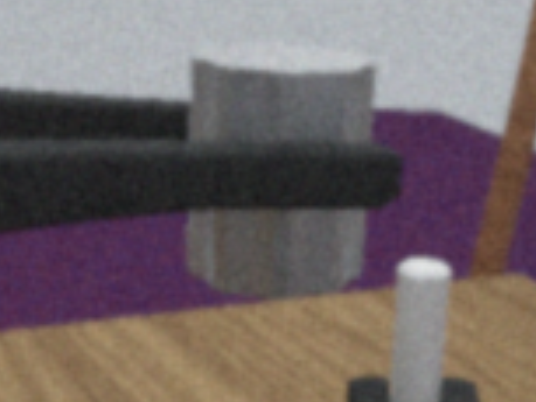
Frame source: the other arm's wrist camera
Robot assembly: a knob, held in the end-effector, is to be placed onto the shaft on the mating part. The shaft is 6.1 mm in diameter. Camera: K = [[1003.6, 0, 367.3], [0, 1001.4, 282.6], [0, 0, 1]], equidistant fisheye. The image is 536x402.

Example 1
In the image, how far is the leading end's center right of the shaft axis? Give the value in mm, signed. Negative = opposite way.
-17
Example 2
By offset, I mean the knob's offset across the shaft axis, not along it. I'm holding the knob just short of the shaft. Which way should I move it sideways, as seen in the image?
Right.
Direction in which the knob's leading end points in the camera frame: [-0.07, 0.93, 0.37]
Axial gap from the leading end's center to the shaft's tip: 1 mm
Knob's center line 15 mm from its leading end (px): (280, 137)
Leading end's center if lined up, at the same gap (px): (424, 261)
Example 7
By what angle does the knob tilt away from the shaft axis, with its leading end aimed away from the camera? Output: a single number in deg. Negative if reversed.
+2
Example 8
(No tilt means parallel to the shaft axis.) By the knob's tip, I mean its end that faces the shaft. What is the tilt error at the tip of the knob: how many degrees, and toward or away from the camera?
2° away from the camera
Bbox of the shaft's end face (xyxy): [402, 259, 445, 272]
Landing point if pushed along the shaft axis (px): (274, 272)
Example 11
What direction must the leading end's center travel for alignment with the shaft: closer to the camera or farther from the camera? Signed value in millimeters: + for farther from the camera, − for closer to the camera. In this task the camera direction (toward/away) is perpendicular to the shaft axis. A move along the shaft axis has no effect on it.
+5
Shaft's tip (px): (424, 265)
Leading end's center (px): (274, 268)
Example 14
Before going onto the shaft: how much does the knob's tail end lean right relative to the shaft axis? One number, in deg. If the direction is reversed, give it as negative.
+1
